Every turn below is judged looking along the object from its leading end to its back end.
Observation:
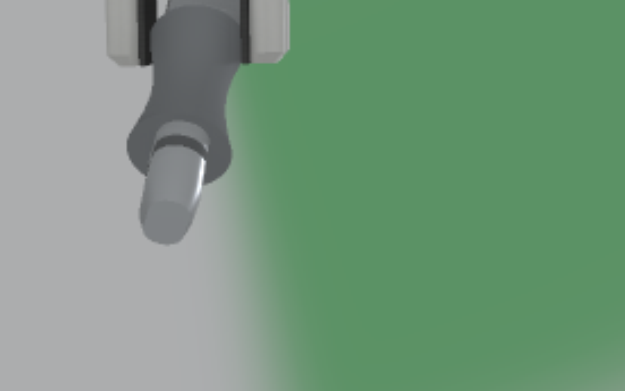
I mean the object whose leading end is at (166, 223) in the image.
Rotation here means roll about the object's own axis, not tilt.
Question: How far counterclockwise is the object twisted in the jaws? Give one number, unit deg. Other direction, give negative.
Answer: -20
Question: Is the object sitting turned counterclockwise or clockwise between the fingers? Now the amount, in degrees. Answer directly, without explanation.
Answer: clockwise, 20 deg
